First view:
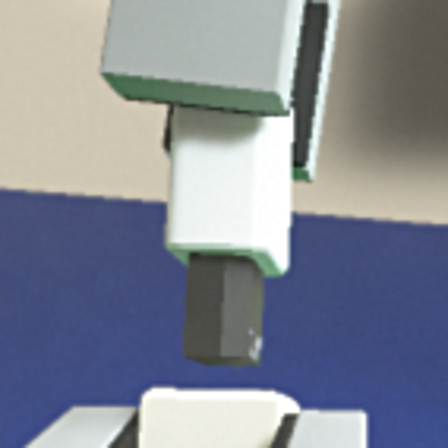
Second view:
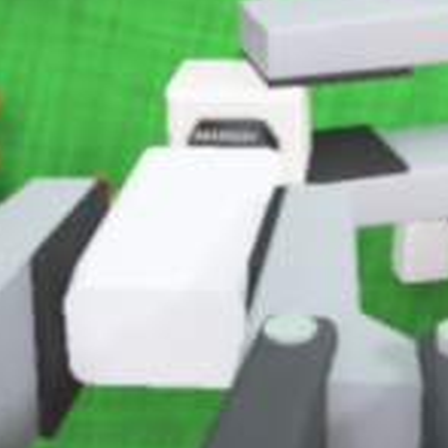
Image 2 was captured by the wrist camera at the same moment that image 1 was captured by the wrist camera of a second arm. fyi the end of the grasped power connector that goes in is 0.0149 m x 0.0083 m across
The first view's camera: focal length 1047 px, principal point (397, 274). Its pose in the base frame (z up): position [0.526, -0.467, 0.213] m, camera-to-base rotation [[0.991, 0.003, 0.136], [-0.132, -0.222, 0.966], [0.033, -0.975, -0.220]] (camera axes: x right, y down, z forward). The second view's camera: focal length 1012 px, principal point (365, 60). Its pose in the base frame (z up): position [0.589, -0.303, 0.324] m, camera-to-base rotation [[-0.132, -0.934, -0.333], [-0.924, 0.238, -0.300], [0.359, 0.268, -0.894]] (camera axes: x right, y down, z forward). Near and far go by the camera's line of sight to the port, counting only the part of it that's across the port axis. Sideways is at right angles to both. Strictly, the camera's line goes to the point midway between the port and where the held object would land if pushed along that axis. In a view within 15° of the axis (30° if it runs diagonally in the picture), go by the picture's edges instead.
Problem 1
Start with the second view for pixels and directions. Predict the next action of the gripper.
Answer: It's lined up and straight, so slide it straight in.
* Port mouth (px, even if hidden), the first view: (222, 395)
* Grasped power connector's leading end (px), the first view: (224, 362)
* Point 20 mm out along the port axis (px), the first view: (229, 250)
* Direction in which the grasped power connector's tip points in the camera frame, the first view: [-0.02, 0.99, -0.17]
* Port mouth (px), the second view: (232, 144)
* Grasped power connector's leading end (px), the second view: (228, 154)
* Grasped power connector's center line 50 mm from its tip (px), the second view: (164, 317)
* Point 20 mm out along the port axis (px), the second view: (212, 193)
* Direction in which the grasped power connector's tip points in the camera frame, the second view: [0.02, -0.30, 0.95]
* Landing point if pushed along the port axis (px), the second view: (232, 144)
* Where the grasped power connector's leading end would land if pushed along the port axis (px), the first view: (222, 395)
